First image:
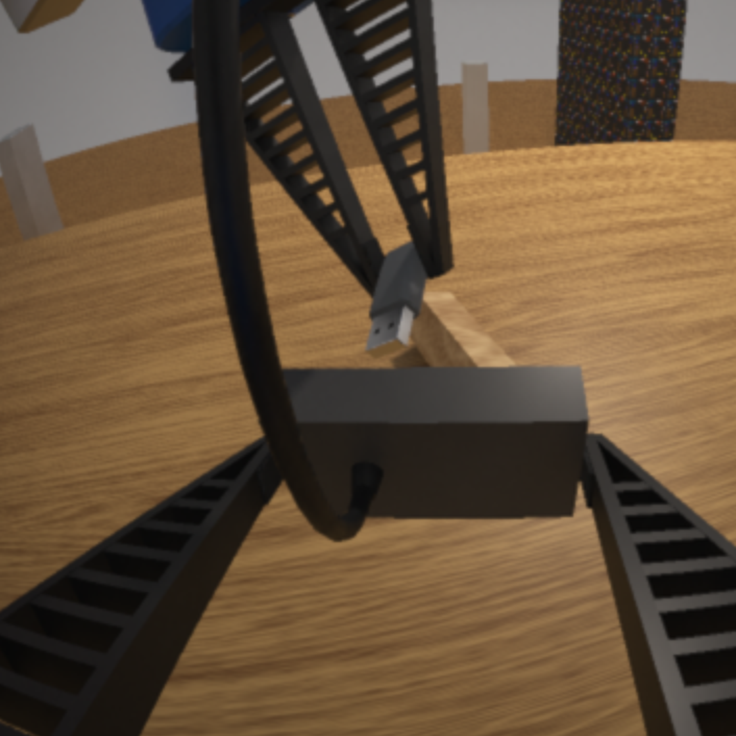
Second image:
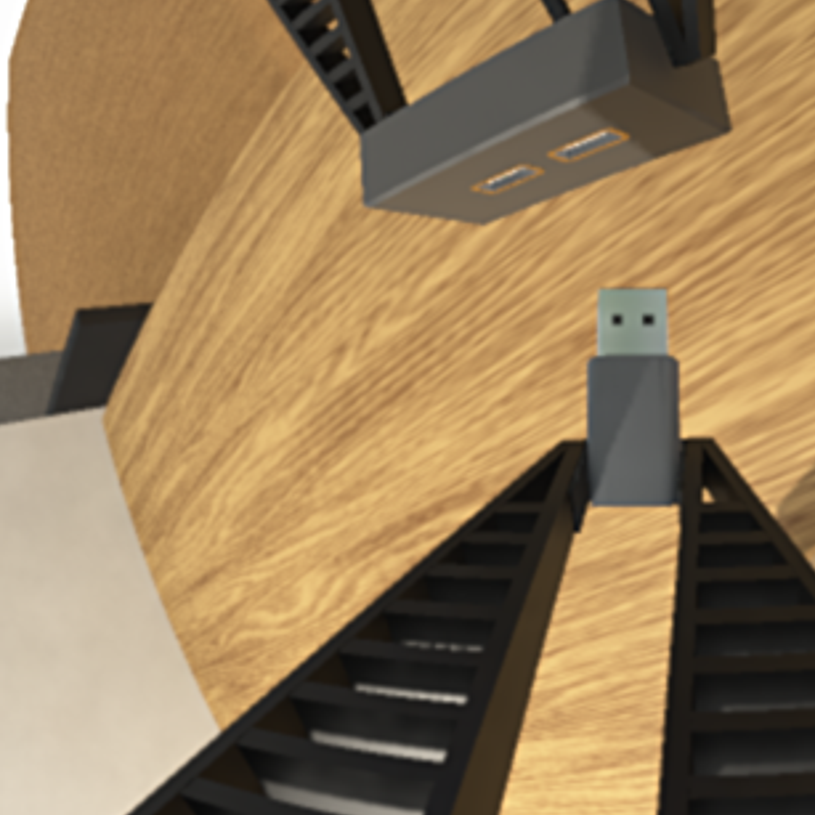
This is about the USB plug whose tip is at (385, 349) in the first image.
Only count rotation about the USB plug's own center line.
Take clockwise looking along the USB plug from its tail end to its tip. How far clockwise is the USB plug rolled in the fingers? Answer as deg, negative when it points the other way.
5.1
